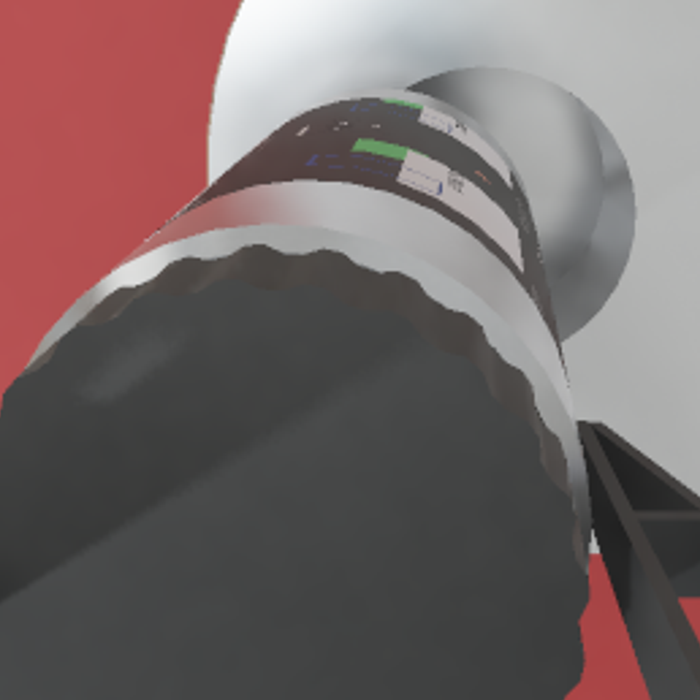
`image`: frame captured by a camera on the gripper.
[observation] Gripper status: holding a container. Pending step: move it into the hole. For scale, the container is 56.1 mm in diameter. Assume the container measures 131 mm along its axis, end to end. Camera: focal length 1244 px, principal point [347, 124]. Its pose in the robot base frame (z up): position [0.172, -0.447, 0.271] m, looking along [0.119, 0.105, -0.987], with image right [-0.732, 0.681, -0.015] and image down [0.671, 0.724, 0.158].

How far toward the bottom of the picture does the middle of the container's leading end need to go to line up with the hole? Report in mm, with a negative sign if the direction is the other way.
-0.7

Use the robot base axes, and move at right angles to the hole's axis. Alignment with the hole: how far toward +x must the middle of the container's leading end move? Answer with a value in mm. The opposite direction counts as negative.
-14.9

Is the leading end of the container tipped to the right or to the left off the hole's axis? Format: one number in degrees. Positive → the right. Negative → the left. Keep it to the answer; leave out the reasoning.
+5.1

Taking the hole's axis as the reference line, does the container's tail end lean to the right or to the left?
left

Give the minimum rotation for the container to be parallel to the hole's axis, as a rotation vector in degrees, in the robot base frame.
[-4, -3, 0]

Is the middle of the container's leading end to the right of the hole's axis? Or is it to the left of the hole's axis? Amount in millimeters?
19.8 mm left

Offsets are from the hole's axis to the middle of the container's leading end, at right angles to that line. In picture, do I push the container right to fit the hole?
Yes

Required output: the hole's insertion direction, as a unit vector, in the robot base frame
[0.00, 0.00, -1.00]

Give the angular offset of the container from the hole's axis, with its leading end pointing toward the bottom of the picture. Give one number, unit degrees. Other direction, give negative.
+1.3

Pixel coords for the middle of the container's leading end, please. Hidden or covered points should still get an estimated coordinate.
[381, 237]

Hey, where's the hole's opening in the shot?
[482, 218]

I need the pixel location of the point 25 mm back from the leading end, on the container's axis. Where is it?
[370, 270]

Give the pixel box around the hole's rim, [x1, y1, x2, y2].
[330, 67, 634, 364]

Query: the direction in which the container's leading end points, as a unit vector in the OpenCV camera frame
[0.10, -0.13, 0.99]

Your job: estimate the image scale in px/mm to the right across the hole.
5.1

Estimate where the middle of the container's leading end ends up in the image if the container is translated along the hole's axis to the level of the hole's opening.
[381, 221]

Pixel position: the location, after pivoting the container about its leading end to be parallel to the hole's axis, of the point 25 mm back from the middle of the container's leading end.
[383, 274]
